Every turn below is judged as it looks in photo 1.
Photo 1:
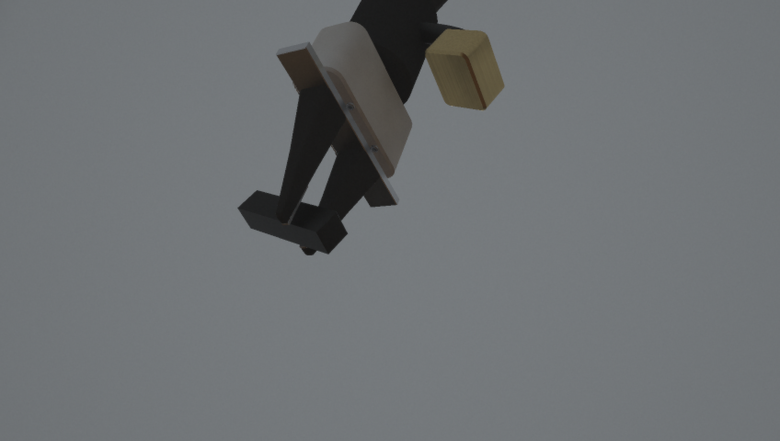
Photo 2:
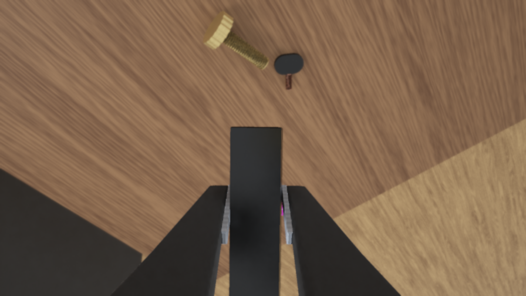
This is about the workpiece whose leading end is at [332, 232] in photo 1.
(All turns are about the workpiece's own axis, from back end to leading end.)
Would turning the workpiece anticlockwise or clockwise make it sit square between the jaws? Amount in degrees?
Anticlockwise, 6°
